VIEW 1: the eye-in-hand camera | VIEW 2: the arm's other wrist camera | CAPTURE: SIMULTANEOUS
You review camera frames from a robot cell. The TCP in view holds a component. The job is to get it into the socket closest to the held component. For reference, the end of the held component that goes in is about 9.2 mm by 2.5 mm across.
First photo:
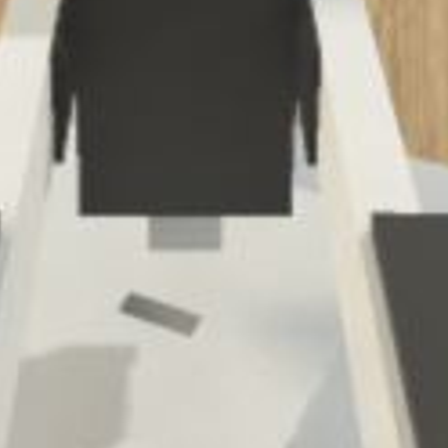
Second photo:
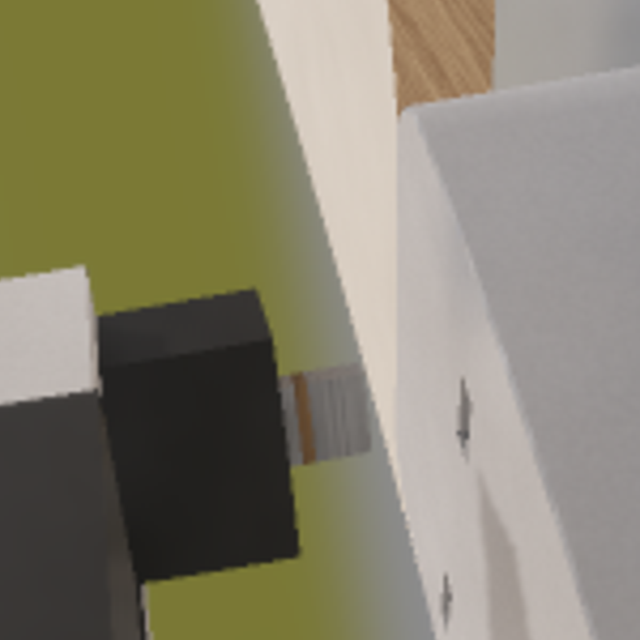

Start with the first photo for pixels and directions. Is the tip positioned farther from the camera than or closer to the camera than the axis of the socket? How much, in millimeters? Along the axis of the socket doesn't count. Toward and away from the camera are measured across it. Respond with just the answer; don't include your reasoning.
farther, 0.6 mm

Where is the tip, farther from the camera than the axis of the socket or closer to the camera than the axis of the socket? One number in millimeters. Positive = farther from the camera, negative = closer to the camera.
+0.6

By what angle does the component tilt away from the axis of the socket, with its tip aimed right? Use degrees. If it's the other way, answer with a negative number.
0

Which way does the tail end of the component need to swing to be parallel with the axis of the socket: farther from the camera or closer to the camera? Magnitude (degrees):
farther, 1°

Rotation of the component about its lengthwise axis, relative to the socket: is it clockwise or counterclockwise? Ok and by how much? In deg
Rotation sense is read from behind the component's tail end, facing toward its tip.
counterclockwise, 25°

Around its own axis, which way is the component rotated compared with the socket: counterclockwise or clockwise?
counterclockwise
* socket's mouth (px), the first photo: (159, 313)
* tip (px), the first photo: (185, 244)
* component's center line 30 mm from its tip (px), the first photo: (185, 31)
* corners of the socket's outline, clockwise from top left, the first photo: (129, 291), (203, 316), (190, 337), (115, 310)
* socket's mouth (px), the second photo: (464, 419)
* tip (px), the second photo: (365, 407)
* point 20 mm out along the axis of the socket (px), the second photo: (272, 455)
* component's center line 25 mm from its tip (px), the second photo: (121, 450)
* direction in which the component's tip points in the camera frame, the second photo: [0.98, -0.17, -0.07]
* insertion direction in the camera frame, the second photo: [0.98, -0.17, -0.08]
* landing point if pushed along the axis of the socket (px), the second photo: (460, 389)
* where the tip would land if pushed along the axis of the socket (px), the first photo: (185, 310)
